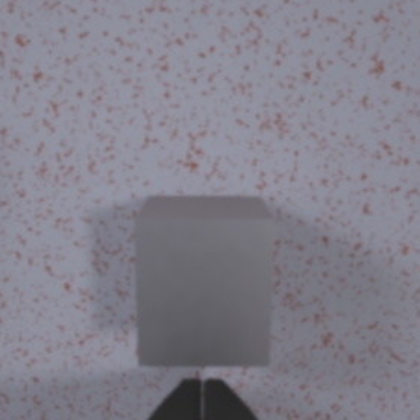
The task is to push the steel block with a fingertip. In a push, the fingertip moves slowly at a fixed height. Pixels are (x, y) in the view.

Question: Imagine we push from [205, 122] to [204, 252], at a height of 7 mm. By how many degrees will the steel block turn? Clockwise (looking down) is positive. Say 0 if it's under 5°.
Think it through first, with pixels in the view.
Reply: In the view, it goes mostly down.
The center of mass is at [204, 274]. Projected to the push's height, it's at [204, 266].
The push's line passes through the center of mass.
Pushing down, through the center of mass, slides it with almost no turn.
Answer: 0
